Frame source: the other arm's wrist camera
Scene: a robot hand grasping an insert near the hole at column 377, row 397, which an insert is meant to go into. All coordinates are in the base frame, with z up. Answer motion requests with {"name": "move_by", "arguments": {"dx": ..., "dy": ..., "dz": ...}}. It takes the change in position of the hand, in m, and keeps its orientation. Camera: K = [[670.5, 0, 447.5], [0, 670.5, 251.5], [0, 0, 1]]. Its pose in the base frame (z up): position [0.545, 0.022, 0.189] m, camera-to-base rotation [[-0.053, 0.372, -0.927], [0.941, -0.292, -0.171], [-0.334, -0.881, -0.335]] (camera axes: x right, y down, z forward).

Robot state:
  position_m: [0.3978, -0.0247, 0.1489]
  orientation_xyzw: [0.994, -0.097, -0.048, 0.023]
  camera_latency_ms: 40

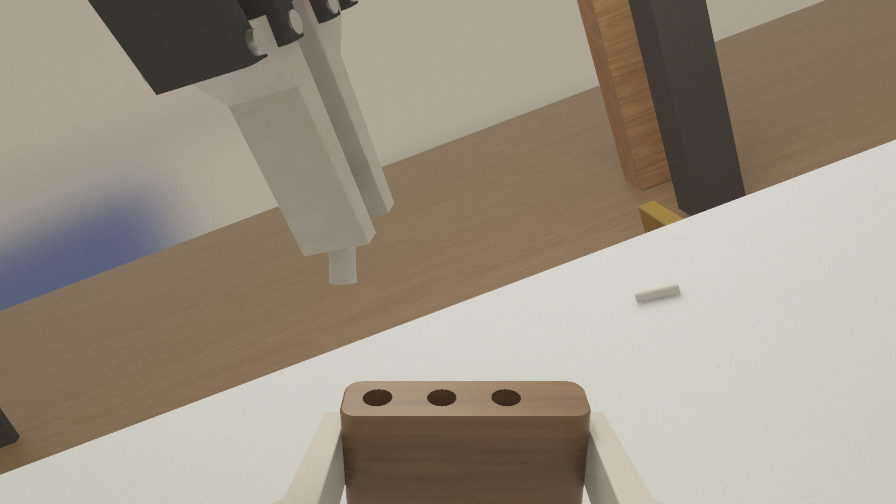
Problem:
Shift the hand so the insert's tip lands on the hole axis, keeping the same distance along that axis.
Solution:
{"name": "move_by", "arguments": {"dx": 0.0048, "dy": 0.0074, "dz": -0.0026}}
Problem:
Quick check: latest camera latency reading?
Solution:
40 ms
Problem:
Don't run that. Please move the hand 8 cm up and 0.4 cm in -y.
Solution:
{"name": "move_by", "arguments": {"dx": 0.0000, "dy": -0.0040, "dz": 0.0800}}
